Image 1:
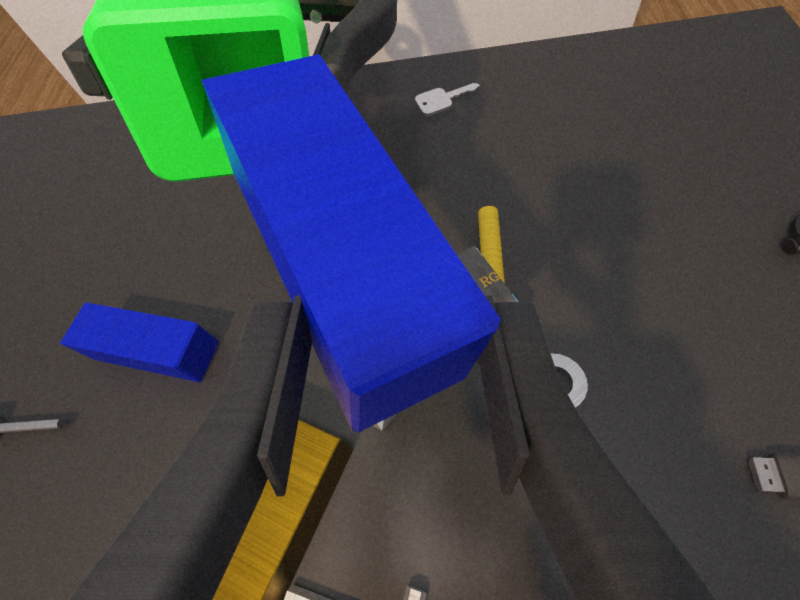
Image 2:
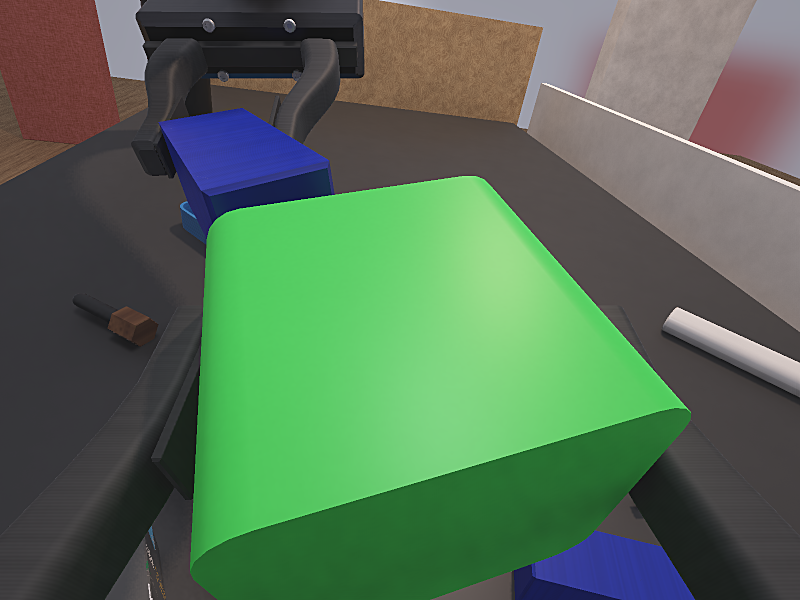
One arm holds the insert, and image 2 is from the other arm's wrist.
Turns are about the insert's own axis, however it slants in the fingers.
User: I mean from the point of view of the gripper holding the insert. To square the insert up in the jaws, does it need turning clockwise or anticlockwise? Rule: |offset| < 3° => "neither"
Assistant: Anticlockwise

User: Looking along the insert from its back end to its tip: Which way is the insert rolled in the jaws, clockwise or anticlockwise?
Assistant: Clockwise

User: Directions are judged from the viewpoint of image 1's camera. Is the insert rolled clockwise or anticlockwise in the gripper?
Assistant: Clockwise

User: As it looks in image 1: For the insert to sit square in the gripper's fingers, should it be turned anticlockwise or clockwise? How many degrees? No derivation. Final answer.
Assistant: 5° anticlockwise
